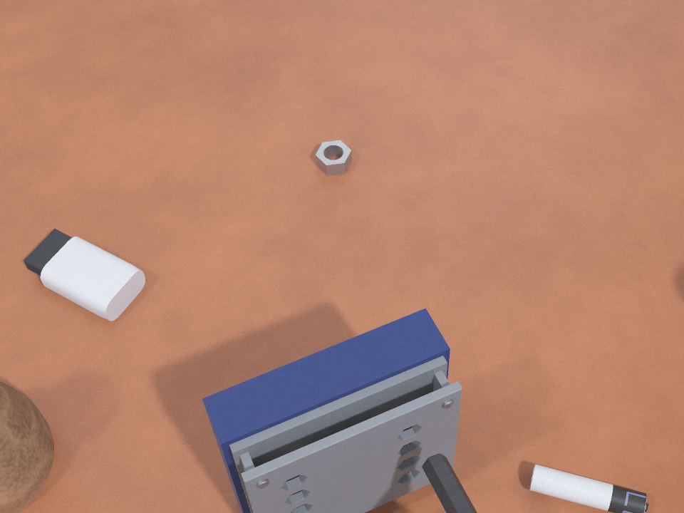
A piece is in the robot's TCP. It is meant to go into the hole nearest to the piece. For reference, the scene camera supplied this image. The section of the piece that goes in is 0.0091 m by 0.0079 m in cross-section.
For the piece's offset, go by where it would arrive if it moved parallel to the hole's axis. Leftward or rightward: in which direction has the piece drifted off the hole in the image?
Rightward
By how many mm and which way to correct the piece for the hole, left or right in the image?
3 mm left
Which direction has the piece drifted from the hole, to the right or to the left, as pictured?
It has drifted to the right.
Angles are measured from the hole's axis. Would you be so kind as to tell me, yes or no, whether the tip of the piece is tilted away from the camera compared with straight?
Yes
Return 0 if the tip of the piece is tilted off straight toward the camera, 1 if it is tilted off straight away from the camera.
1
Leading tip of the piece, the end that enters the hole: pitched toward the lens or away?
Away
